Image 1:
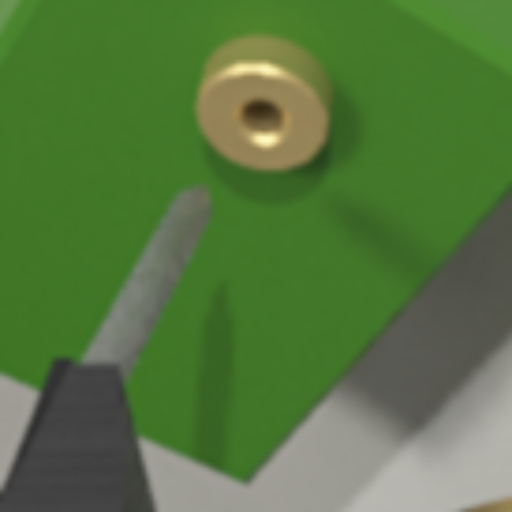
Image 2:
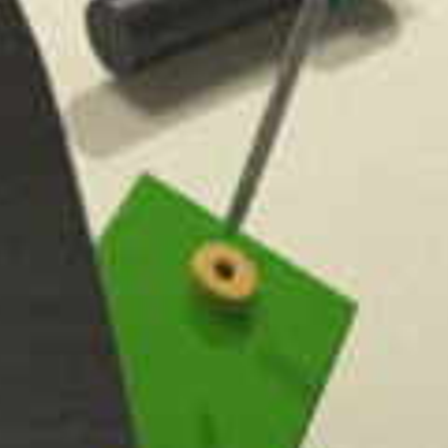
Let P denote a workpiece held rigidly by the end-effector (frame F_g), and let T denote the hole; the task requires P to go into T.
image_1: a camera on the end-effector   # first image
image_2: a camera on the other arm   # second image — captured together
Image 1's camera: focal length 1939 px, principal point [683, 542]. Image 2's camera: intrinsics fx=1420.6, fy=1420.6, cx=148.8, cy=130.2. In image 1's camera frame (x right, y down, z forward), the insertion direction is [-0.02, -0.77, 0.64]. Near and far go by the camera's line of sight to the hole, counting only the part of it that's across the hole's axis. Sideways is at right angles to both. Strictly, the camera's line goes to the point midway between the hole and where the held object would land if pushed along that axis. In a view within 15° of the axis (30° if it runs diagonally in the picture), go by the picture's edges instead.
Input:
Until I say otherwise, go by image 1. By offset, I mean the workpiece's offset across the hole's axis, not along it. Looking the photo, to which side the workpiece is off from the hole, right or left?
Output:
Left
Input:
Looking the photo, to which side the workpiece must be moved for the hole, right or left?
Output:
Right
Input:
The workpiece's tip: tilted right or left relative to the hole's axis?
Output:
right
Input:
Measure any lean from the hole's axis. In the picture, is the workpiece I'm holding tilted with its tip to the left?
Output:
No
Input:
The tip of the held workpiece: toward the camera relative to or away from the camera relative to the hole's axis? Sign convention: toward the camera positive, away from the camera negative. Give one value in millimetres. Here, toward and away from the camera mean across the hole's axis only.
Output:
-1.7
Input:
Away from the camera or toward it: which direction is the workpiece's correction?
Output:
Toward the camera.
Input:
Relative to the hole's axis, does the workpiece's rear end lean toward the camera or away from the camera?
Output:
toward
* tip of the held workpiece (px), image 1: [204, 187]
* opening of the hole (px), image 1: [261, 121]
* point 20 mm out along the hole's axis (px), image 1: [233, 268]
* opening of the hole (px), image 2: [226, 269]
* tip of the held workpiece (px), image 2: [226, 241]
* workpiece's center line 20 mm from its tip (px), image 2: [262, 143]
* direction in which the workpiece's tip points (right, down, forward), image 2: [-0.28, 0.85, 0.45]
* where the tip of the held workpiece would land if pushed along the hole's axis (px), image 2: [206, 270]
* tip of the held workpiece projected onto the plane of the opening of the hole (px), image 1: [217, 125]
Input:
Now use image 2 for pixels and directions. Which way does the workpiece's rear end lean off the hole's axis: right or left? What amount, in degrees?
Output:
13° left
